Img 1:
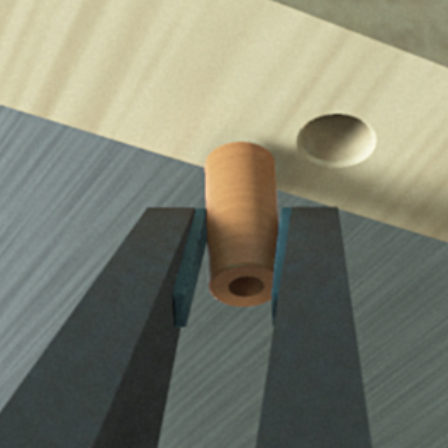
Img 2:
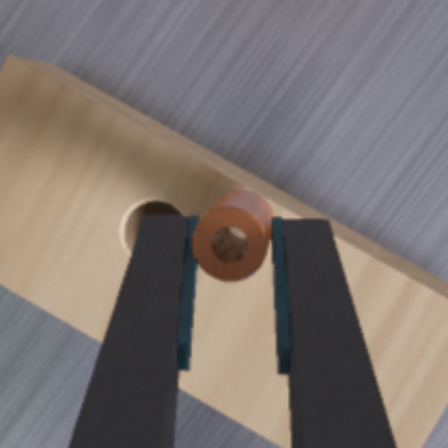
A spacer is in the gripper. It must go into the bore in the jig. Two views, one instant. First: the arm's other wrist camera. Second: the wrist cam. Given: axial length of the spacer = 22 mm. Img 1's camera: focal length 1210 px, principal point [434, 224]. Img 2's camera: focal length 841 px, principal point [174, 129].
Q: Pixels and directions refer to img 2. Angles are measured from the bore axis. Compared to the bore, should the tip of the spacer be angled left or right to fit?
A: Left.
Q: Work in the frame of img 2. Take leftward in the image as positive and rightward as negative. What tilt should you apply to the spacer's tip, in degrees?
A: 3°
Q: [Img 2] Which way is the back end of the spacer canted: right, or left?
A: It's canted left.
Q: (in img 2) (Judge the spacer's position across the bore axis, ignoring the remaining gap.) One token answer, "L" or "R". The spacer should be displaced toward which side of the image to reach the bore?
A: L
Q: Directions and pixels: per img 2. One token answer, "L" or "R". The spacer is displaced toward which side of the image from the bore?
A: R
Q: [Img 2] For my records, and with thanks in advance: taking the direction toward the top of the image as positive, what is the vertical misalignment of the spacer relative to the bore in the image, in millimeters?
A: +2.4 mm
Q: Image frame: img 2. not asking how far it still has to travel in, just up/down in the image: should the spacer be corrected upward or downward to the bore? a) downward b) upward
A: a
